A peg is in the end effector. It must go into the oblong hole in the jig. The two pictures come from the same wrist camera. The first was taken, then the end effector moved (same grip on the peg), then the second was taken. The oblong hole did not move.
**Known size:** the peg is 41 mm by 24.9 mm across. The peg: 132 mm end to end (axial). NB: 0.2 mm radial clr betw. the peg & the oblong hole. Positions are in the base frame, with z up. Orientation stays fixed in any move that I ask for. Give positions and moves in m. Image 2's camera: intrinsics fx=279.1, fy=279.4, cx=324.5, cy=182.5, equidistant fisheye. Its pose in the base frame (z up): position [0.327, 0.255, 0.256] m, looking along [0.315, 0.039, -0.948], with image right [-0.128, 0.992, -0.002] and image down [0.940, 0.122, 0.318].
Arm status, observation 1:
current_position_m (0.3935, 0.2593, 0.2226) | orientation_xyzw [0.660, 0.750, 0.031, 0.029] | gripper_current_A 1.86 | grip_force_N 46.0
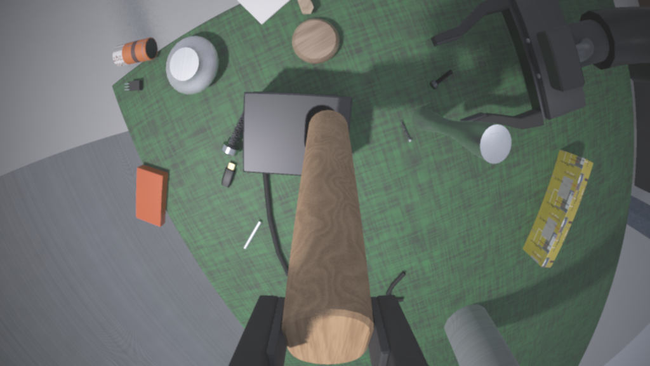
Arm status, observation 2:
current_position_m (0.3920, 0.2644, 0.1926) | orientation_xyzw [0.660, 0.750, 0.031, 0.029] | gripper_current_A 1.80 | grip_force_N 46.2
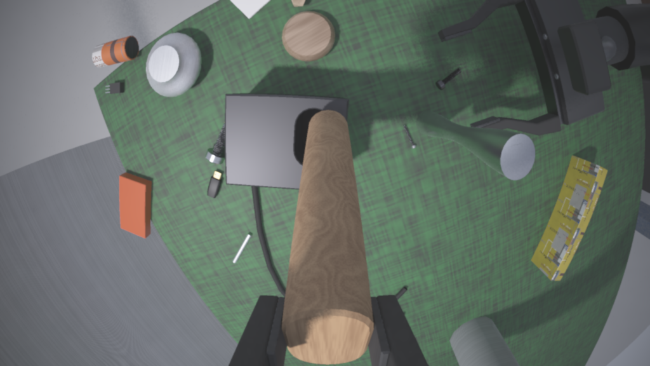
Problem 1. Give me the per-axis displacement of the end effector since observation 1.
(-0.0015, 0.0051, -0.0300)
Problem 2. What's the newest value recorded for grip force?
46.2 N
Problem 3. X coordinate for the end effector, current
0.3920 m
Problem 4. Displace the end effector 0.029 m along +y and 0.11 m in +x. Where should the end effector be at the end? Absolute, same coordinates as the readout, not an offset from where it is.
(0.5020, 0.2934, 0.1926)
